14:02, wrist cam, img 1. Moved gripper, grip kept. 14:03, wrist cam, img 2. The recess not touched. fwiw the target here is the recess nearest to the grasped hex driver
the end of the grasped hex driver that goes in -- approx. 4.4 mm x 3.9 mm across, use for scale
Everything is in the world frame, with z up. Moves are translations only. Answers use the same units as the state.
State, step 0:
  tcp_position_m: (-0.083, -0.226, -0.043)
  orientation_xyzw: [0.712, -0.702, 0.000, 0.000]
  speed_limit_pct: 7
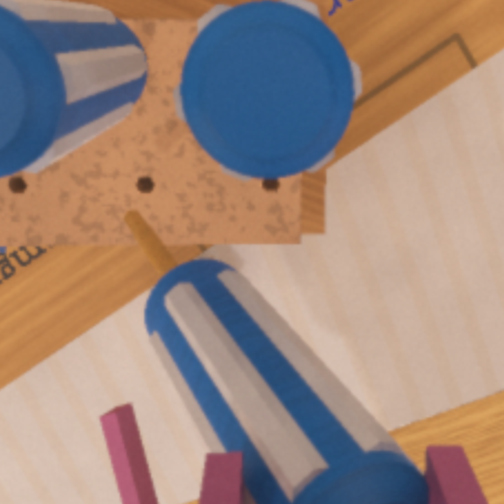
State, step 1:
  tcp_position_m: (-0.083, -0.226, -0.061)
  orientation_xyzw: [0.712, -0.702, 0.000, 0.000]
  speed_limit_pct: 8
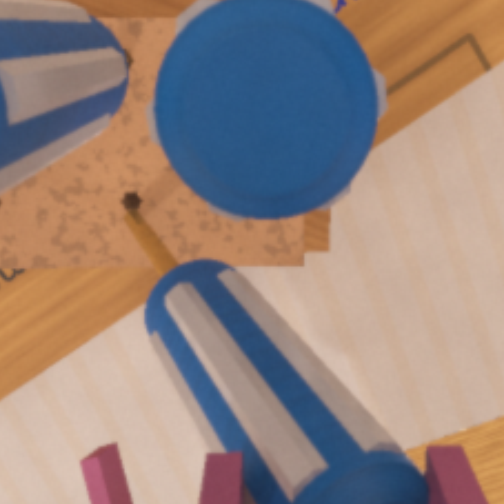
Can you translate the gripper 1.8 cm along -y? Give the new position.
(-0.083, -0.244, -0.061)
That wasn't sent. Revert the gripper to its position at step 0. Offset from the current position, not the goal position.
(0.000, 0.000, 0.018)
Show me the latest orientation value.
[0.712, -0.702, 0.000, 0.000]
